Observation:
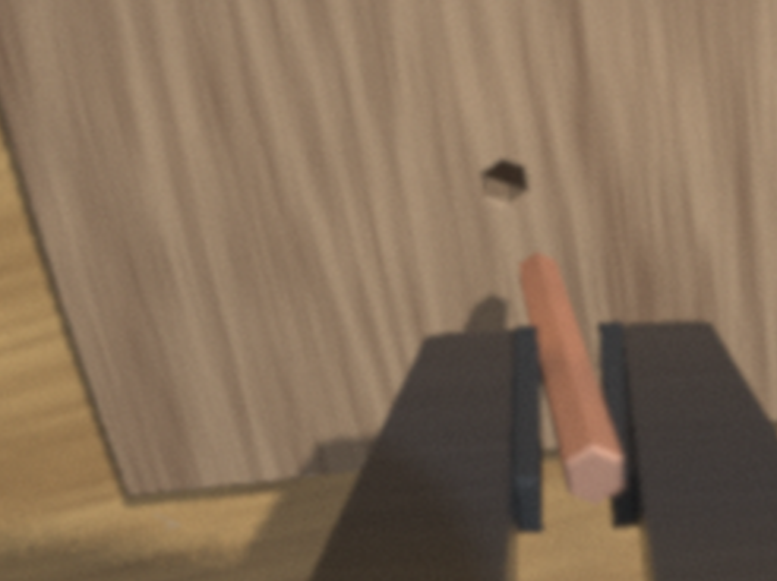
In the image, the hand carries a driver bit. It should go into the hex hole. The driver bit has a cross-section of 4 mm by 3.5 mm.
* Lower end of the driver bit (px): [537, 271]
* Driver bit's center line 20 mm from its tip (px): [555, 336]
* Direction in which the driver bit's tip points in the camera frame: [-0.16, -0.28, 0.95]
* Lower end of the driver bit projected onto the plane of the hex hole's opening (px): [537, 214]

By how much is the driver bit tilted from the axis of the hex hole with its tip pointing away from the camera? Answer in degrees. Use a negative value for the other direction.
14

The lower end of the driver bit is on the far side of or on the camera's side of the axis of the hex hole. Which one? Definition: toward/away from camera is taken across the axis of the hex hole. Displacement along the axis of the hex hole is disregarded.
Far side

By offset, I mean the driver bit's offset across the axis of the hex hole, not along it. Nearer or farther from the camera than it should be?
farther

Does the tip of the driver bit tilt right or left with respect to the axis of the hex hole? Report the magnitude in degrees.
4 degrees left

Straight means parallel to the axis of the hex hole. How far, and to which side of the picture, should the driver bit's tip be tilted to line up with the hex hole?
4° to the right
